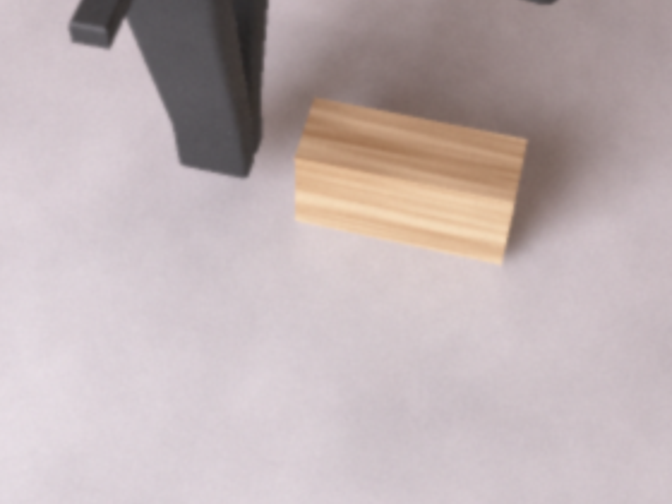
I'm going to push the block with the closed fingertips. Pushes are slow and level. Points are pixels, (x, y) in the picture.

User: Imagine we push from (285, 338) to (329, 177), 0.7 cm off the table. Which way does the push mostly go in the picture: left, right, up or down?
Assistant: up

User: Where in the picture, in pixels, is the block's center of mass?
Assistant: (408, 181)

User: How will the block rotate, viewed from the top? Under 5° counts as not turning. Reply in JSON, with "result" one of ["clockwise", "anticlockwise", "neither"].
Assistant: {"result": "clockwise"}
